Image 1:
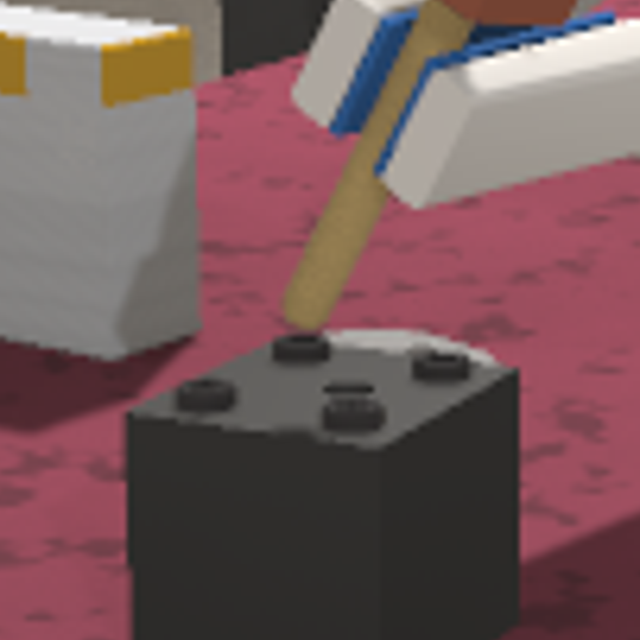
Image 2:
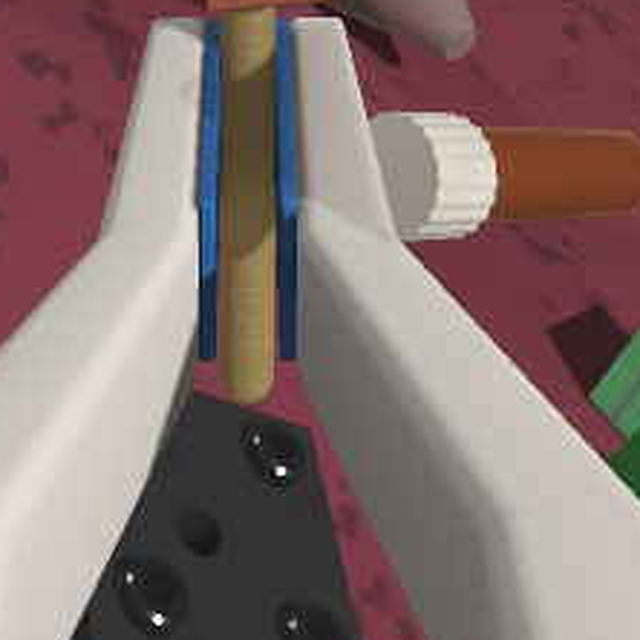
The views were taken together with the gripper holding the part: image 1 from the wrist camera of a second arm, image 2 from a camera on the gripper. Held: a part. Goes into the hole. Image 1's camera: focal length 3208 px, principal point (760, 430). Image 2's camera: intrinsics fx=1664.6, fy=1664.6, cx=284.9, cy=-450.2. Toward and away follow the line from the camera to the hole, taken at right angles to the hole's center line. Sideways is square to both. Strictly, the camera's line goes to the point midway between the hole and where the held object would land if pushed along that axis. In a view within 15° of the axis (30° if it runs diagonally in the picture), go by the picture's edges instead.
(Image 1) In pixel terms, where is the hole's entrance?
(349, 389)

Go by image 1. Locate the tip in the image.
(298, 322)

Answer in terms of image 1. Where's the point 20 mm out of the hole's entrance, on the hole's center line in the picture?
(346, 180)

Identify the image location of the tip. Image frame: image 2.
(247, 397)

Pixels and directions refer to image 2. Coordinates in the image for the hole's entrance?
(197, 530)

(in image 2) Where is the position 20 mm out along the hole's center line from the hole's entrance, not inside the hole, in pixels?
(323, 352)

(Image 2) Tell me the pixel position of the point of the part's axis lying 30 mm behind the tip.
(247, 80)

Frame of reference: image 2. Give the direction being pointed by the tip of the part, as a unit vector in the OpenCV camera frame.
[0.00, 0.98, 0.20]

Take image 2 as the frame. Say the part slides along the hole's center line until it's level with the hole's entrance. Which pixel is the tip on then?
(200, 464)

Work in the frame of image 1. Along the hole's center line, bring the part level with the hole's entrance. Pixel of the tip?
(300, 406)

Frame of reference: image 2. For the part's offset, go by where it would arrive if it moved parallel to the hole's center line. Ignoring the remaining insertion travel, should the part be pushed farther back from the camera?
No.

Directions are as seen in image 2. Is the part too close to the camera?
No.

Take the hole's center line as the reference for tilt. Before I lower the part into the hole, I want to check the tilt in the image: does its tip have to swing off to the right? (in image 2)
No

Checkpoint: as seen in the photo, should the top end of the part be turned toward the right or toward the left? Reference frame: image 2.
right

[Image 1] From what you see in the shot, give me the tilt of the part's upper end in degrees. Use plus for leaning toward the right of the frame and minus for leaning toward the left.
22°

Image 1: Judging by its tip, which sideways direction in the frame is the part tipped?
Left
